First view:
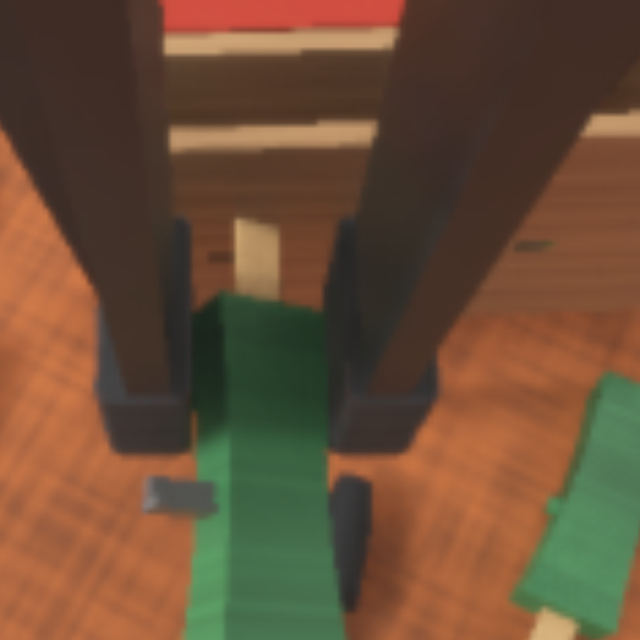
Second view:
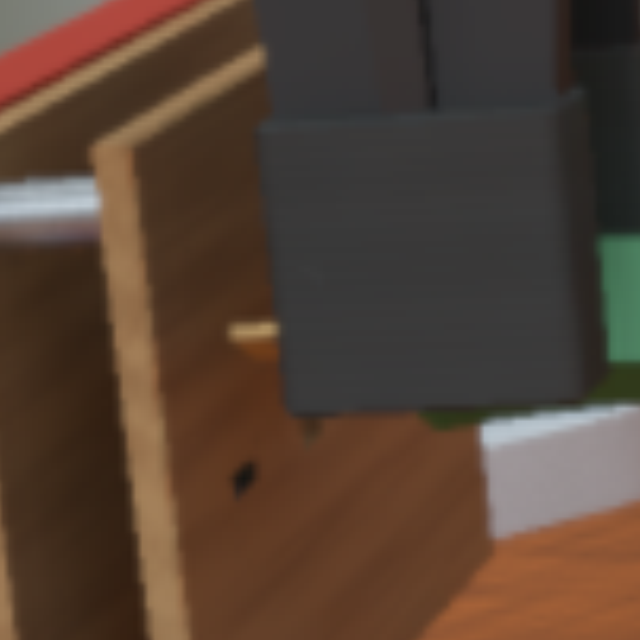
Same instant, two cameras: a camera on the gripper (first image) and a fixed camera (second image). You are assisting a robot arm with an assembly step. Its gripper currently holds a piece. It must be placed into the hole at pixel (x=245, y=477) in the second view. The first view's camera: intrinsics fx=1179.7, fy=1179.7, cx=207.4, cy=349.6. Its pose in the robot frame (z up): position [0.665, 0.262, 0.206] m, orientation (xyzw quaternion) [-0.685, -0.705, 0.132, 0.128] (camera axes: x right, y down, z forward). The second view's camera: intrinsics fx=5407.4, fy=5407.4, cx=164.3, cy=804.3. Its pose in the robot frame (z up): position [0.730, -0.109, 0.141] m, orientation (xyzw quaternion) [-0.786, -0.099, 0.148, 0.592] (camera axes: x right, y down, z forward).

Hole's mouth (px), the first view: (234, 256)
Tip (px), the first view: (256, 224)
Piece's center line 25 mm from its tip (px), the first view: (259, 409)
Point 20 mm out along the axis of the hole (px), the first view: (241, 394)
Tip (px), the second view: (242, 342)
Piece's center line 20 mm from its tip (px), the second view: (502, 328)
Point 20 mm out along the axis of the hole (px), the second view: (506, 462)
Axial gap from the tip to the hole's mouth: 0.3 mm
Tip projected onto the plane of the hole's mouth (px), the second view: (239, 342)
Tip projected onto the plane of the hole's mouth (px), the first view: (256, 222)
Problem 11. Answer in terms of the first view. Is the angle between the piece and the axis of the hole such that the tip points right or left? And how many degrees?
2 degrees right
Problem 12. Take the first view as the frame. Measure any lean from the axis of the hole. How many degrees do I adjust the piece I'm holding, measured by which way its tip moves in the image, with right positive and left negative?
-2°
